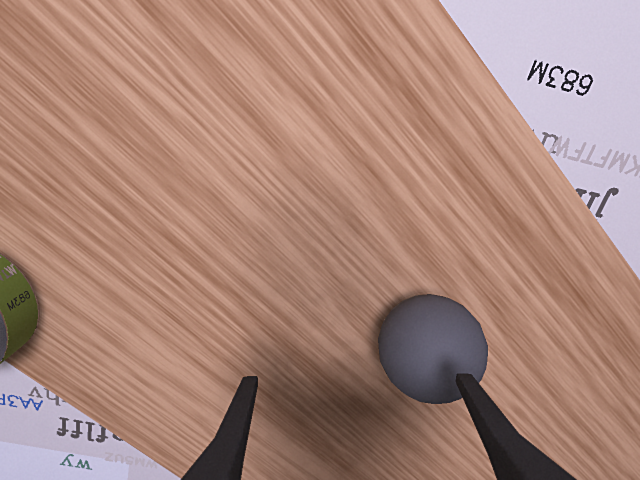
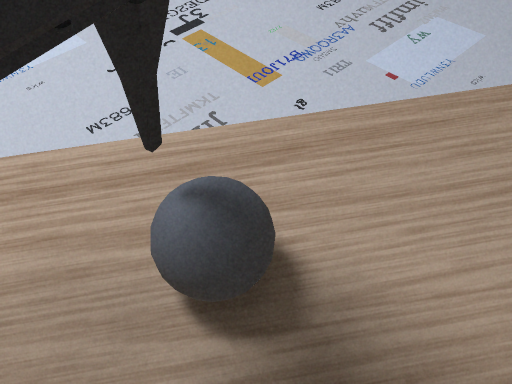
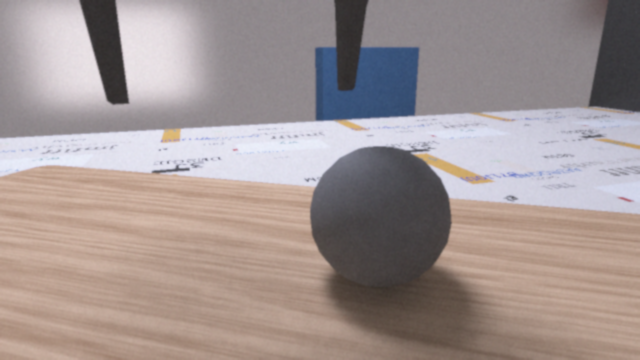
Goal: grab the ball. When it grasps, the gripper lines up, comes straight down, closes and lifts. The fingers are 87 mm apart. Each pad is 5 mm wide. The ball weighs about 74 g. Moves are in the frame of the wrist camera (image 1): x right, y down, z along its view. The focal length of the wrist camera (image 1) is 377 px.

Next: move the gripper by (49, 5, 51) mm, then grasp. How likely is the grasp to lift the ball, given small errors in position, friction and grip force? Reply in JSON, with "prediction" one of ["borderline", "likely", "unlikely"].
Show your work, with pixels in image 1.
Open fingertips: (357, 356) and (508, 354)
Their height above the table: 38 mm
Way in: clear.
The fingers overlap it by 24 mm from their tips.
Width at the pads: 59 mm
Once gripped, the pads press on it about 10° from head-on.
Weight: about 74 g
Center of mass: (430, 347), 1 mm horizontally from the middle of where it's gripped
The pads can hold that.
Answer: {"prediction": "likely"}

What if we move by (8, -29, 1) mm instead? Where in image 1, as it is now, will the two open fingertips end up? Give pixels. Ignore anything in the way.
(276, 313) and (473, 311)
